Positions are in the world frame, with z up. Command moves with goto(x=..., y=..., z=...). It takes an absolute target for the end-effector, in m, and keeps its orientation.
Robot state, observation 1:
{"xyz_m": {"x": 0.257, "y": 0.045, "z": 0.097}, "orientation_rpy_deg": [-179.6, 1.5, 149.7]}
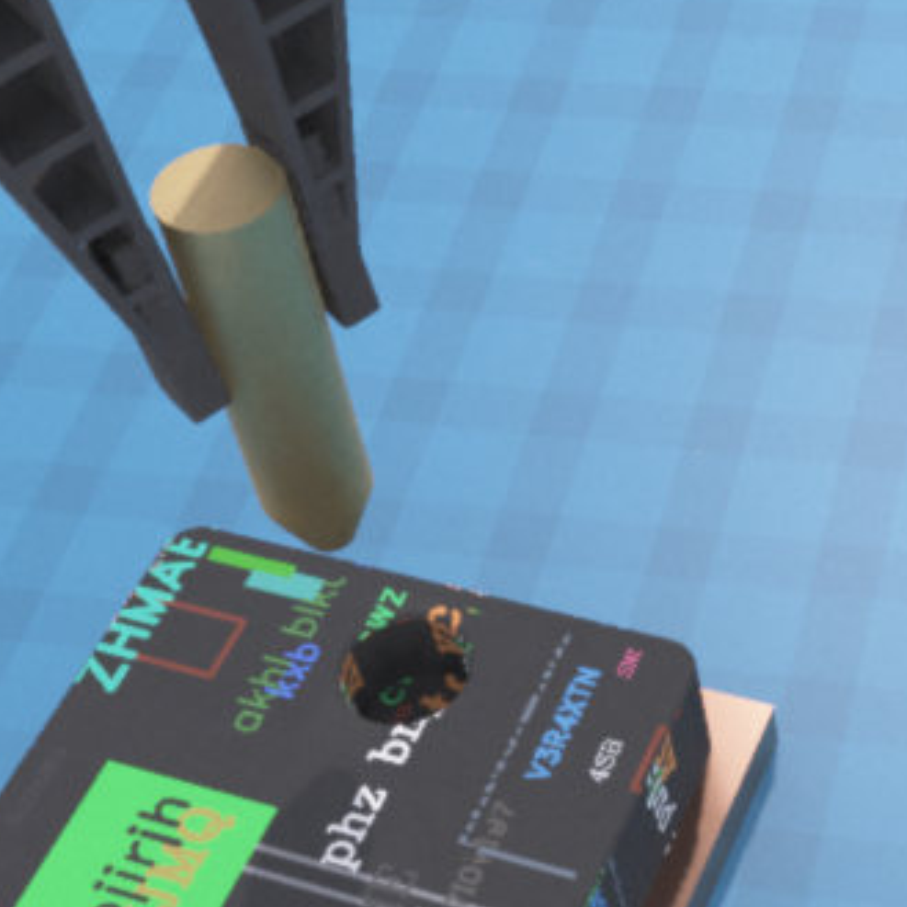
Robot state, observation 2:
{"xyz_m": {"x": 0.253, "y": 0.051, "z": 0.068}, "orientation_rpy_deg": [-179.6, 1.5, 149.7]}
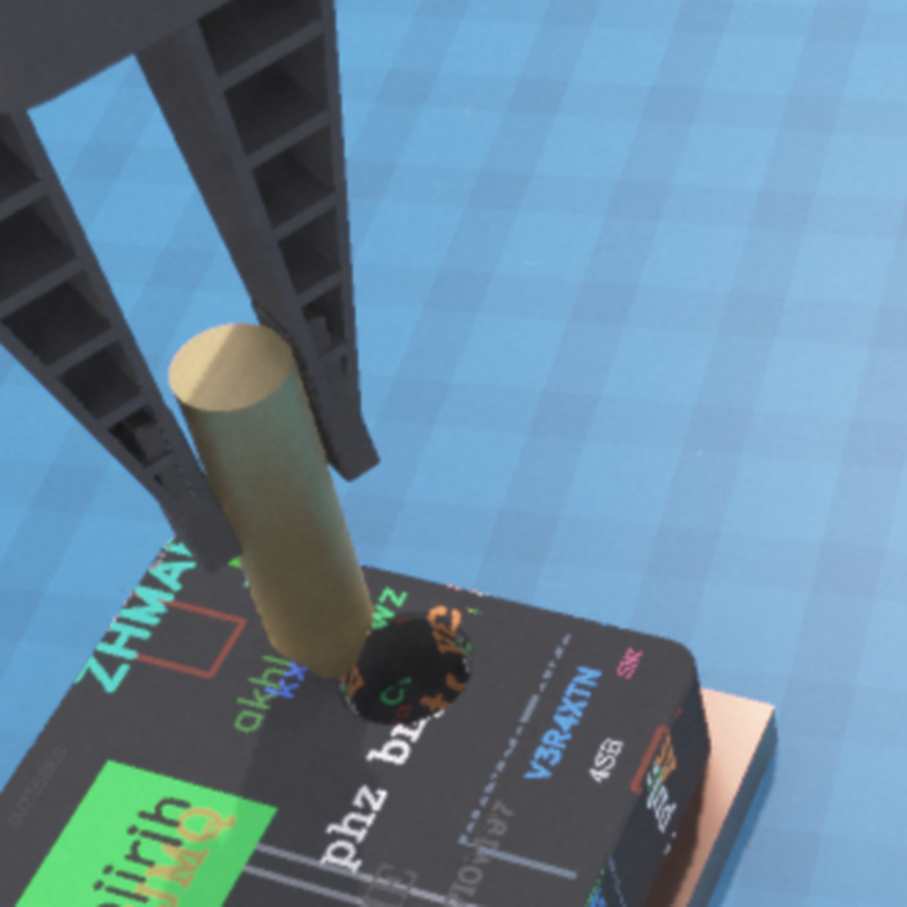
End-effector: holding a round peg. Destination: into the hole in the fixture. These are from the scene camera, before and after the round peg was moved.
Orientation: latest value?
[-179.6, 1.5, 149.7]
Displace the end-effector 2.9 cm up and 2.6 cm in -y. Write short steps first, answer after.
Now at {"x": 0.253, "y": 0.051, "z": 0.068}
Move by {"x": 0.000, "y": -0.026, "z": 0.029}
x: 0.253 + 0.000 = 0.253
y: 0.051 - 0.026 = 0.025
z: 0.068 + 0.029 = 0.097
Answer: goto(x=0.253, y=0.025, z=0.097)
